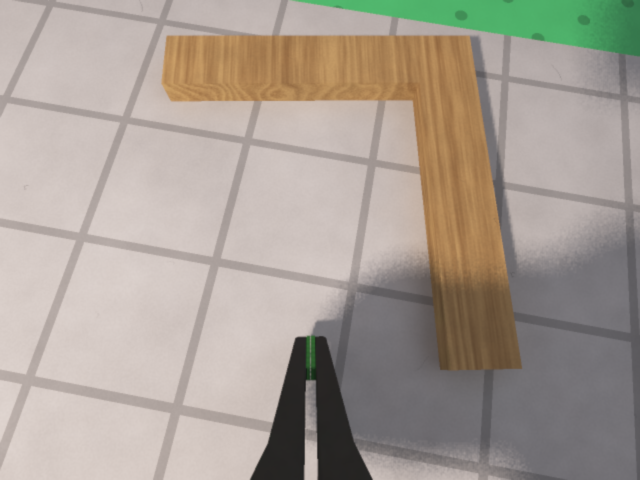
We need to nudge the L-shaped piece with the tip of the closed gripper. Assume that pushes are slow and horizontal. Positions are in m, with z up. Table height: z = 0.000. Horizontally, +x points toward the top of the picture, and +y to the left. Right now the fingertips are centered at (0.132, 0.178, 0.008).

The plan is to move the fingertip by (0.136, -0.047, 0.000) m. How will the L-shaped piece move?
It slides along with almost no turn.
